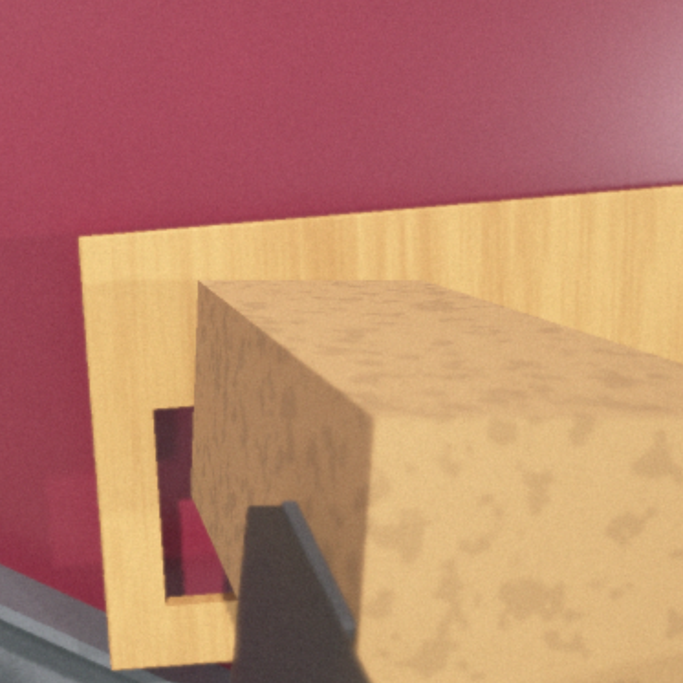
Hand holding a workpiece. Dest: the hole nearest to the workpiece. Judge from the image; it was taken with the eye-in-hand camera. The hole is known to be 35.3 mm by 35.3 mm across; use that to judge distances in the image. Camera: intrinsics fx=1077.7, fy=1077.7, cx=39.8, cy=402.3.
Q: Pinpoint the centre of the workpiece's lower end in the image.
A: [304, 389]

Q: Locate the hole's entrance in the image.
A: [262, 501]

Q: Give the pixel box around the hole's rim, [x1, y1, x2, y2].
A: [152, 391, 368, 606]

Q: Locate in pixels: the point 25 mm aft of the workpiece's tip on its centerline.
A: [348, 429]

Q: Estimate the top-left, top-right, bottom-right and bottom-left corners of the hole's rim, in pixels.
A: [152, 409], [363, 391], [368, 590], [165, 606]

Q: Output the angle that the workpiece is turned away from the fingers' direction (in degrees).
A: 9

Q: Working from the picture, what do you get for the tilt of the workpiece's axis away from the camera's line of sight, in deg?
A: 18

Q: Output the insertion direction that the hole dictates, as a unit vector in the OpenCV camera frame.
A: [0.00, -0.20, 0.98]

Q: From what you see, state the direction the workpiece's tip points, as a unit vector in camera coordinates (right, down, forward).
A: [0.00, -0.22, 0.97]

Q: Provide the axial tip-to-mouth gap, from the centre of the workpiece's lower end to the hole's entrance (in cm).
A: 1.21

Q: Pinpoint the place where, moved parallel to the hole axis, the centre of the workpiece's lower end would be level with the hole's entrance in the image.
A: [286, 376]

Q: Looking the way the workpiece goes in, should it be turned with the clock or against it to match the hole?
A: Against it

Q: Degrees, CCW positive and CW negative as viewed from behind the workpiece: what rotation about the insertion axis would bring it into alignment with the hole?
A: 5°

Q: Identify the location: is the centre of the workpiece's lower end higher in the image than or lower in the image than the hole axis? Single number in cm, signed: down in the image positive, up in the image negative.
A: -2.17

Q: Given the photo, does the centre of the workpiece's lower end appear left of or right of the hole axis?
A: Right

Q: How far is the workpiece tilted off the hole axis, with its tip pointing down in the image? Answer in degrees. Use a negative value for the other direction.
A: -1

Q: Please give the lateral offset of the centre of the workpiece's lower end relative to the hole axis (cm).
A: 2.19
